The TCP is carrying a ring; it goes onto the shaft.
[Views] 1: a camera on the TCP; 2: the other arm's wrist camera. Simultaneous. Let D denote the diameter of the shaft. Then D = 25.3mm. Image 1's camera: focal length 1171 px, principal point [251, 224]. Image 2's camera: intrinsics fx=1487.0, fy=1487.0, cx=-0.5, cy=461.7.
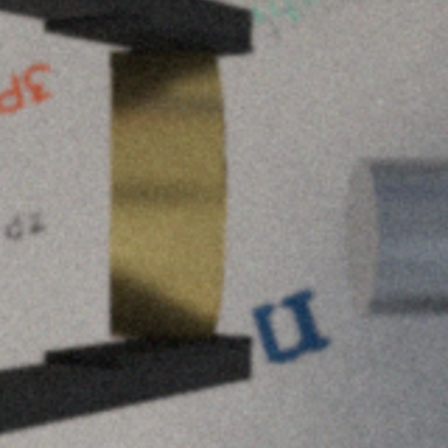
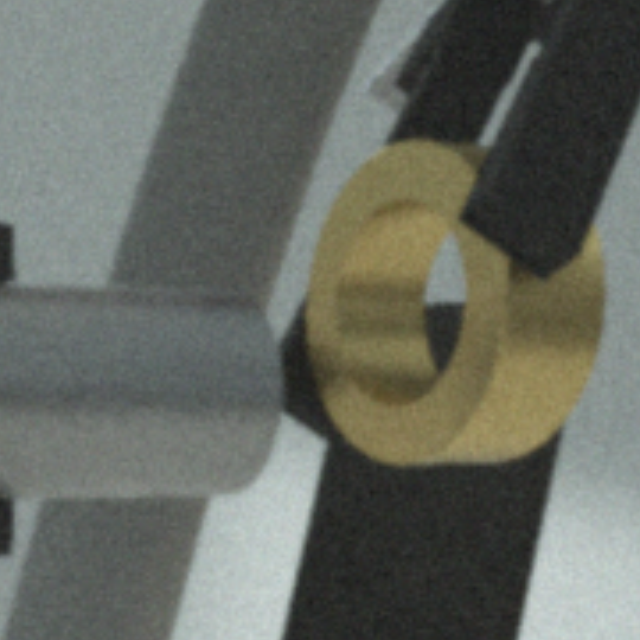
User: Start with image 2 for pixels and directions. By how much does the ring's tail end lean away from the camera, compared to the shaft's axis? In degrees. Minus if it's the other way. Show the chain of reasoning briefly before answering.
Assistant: Leading end at [396, 303]
10 mm back along its center line: [458, 305]
If it were straight, that would be at [459, 306]
The difference has a component of 0.2 px away from the camera
At about 5.02 px/mm, that's 0.2 / 5.02 = 0.0 mm
Its tail end leans asin(0.0 / 10) = 0° that way
=> 0

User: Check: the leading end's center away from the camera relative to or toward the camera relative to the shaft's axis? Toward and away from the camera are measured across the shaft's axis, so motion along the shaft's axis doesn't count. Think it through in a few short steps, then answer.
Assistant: Image 2: leading end at [396, 303], shaft at [226, 393]
Image 1: leading end at [212, 194], shaft at [359, 237]
Let g be the gap along the axis, d the offset away from image 2's camera, and s the offset downward in image 2
s ≈ -11.9 mm
In image 2 it looks 21.4 mm out along the axis: 0.86 g - 0.51 d - 0.02 s = 21.4
In image 1 it looks -6.2 mm across the axis (down is positive): 0.9 d + 0.44 s = -6.2
Solving: g = 24.0 mm, d = -1.1 mm
=> toward
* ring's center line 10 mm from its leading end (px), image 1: [143, 194]
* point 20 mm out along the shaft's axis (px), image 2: [361, 395]
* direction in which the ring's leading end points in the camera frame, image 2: [-0.93, 0.01, -0.38]
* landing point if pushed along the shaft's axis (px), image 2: [234, 297]
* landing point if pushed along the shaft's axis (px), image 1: [374, 195]

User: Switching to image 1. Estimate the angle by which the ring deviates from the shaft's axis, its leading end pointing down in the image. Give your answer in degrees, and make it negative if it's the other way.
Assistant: 0

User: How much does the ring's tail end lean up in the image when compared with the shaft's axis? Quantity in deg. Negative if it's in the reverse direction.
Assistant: 0

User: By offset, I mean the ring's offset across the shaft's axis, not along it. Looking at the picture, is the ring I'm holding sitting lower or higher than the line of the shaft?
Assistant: higher

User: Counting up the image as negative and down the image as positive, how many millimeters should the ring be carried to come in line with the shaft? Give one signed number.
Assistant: +6.4 mm
